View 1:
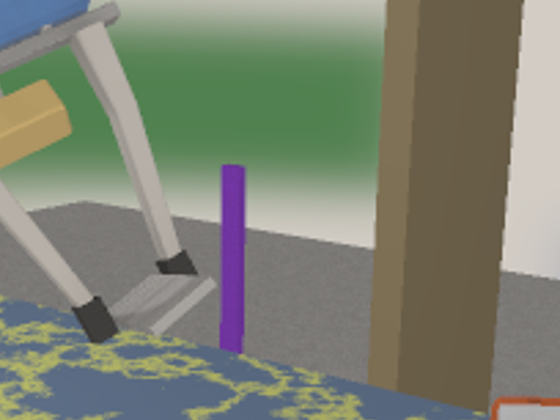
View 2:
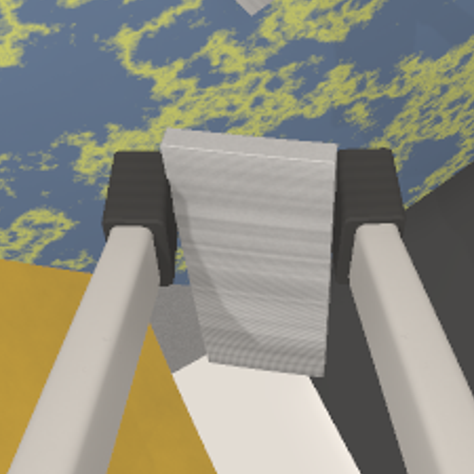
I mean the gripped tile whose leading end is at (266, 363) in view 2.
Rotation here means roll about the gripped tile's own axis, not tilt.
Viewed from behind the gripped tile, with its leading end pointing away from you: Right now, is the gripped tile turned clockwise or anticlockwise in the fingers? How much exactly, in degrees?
clockwise, 10.7 degrees
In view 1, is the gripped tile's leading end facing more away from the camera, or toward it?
toward
